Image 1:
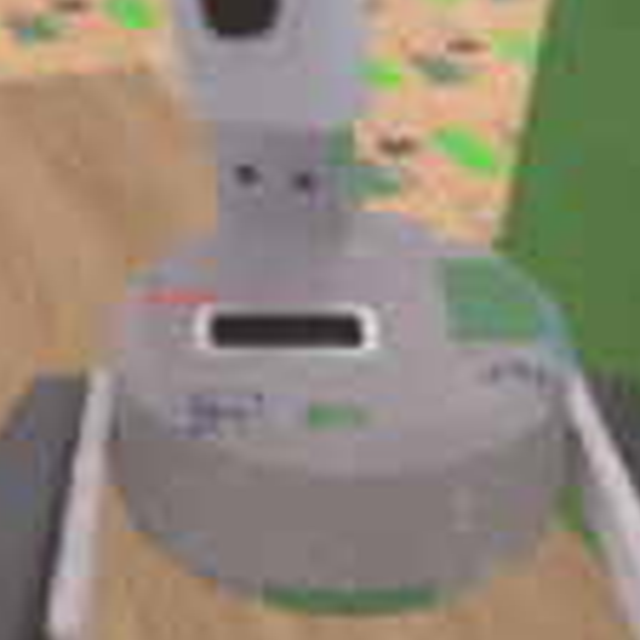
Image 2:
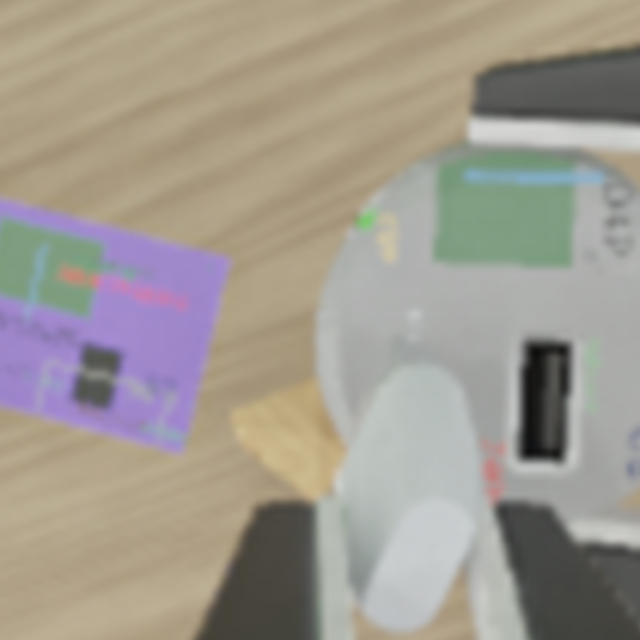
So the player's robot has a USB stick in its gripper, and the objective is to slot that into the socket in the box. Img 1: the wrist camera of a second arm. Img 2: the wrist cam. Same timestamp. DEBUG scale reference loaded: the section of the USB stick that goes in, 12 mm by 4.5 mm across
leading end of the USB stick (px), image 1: (290, 215)
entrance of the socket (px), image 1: (286, 330)
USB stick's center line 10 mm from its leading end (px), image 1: (279, 121)
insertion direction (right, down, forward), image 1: [0.00, 0.87, 0.49]
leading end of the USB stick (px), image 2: (391, 392)
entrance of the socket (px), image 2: (544, 402)
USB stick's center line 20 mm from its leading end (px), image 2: (405, 481)
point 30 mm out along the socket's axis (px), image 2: (553, 503)
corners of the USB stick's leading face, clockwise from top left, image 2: (395, 330), (438, 347), (387, 452), (345, 436)
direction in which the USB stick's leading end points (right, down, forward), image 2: [-0.02, -0.35, 0.94]
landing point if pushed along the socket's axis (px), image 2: (392, 385)
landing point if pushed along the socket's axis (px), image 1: (289, 238)
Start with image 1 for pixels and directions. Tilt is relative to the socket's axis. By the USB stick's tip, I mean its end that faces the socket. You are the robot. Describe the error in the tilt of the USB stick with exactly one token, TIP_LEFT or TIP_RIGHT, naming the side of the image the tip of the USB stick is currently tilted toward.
TIP_RIGHT
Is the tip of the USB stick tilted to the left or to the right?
The tip is tilted to the right.
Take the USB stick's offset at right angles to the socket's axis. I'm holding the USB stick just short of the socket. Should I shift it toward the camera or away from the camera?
I should shift it toward the camera.
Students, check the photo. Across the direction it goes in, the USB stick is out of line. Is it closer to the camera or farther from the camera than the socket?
Farther
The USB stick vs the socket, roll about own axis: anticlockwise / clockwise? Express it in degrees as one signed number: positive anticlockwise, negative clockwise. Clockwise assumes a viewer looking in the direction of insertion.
-22
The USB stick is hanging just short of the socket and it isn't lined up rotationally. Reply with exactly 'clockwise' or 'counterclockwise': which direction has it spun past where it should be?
clockwise
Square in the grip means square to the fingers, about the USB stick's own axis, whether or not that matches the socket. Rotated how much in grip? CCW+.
-22°
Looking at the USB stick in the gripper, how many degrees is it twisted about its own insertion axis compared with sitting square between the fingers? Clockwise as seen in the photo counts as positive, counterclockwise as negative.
22°
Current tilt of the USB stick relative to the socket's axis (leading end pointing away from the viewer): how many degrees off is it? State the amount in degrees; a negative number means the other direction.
+8
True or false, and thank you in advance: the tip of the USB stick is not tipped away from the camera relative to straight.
False
